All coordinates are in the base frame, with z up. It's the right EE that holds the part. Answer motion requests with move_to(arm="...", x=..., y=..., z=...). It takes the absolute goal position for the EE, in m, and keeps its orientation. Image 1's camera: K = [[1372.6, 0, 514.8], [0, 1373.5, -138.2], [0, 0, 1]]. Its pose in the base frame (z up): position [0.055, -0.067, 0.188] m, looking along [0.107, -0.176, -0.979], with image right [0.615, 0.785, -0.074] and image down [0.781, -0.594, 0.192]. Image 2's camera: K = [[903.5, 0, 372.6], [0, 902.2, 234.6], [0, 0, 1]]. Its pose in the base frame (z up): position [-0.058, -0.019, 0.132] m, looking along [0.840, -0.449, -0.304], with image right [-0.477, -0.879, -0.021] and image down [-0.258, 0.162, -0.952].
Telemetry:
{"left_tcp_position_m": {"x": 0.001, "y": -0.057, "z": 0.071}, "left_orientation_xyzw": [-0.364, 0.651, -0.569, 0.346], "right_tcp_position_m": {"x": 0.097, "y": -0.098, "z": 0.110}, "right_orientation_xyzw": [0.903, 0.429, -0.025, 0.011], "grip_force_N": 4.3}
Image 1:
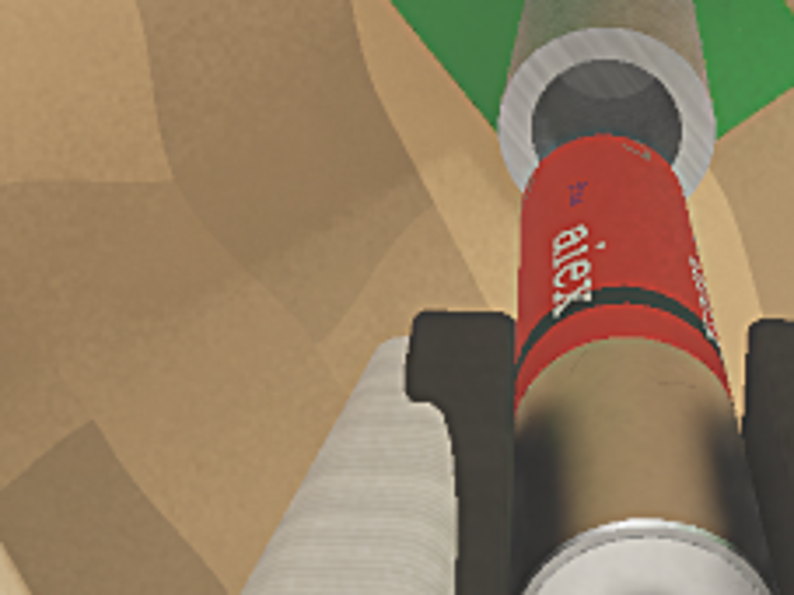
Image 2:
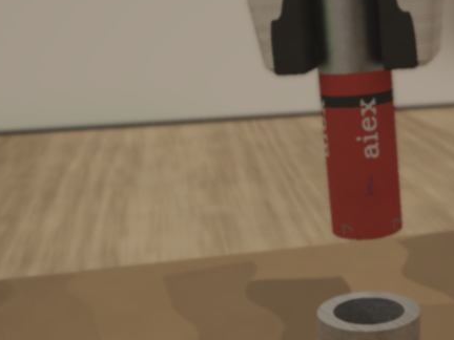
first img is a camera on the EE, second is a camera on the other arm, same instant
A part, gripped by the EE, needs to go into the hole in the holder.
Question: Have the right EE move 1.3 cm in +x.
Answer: move_to(arm="right", x=0.110, y=-0.098, z=0.110)
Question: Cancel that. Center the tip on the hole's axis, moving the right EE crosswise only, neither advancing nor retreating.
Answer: move_to(arm="right", x=0.097, y=-0.098, z=0.110)
